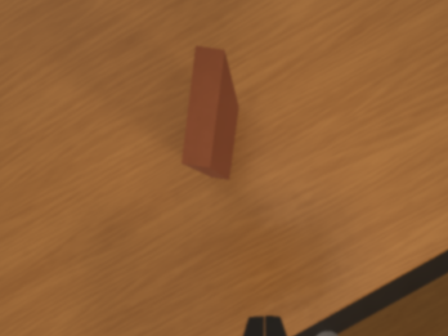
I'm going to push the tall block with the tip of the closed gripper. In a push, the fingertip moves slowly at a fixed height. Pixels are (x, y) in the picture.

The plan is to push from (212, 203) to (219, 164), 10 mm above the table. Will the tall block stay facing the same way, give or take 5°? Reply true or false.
true
